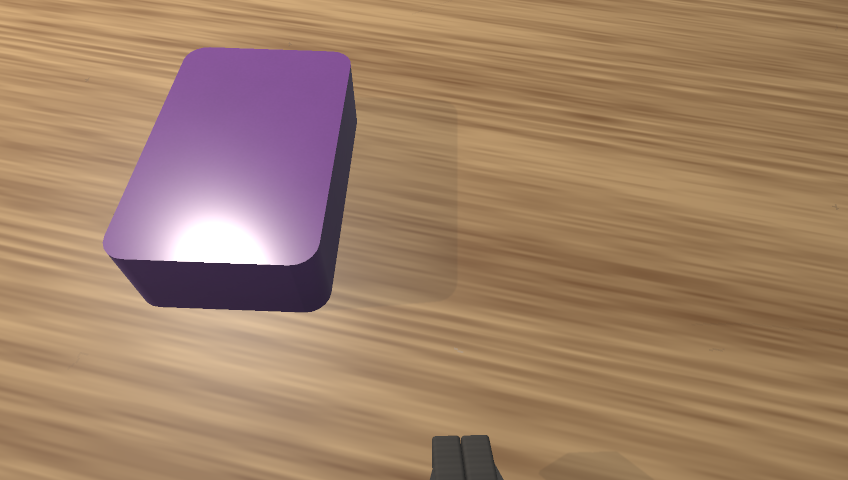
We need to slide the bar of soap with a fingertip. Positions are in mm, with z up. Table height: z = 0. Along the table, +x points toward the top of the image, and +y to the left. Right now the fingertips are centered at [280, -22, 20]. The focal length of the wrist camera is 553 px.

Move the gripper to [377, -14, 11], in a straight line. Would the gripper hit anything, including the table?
No.

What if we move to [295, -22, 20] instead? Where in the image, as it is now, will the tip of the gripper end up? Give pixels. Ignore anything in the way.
[457, 378]

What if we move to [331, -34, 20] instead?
[498, 246]

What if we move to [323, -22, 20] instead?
[453, 269]

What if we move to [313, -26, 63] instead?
[492, 187]

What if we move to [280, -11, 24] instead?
[407, 442]
